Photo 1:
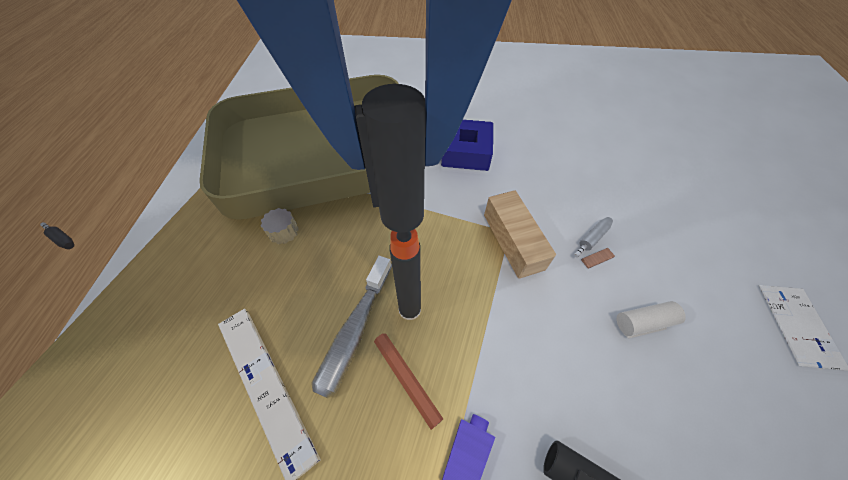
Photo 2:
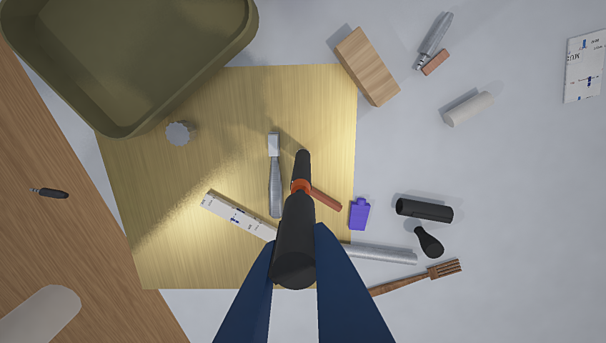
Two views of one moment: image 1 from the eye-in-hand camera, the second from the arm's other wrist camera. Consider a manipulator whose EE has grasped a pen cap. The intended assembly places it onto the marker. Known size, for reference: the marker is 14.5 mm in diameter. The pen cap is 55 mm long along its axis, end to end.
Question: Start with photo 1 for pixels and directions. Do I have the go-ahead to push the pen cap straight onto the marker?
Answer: Yes. It's lined up and straight, so slide it straight on.
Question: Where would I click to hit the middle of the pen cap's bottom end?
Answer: [402, 214]
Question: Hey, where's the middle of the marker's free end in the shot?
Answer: [403, 227]
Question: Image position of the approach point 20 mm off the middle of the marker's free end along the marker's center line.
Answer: [401, 199]
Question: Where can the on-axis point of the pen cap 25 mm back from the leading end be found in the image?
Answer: [399, 174]
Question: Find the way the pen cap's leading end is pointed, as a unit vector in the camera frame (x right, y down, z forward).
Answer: [-0.01, 0.55, 0.84]
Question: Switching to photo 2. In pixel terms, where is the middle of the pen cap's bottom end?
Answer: [299, 205]
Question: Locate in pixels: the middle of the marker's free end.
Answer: [299, 198]
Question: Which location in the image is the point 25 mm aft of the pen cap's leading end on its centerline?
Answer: [298, 228]
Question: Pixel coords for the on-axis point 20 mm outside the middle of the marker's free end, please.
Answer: [298, 213]
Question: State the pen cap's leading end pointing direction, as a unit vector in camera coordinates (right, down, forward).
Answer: [0.02, -0.32, 0.95]
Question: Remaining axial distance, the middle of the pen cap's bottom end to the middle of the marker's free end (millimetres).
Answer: 10 mm
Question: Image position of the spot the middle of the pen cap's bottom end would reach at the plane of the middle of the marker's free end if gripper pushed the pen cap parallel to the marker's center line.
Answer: [300, 198]
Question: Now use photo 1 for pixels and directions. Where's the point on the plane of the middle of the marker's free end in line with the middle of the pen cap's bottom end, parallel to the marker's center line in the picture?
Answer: [403, 228]
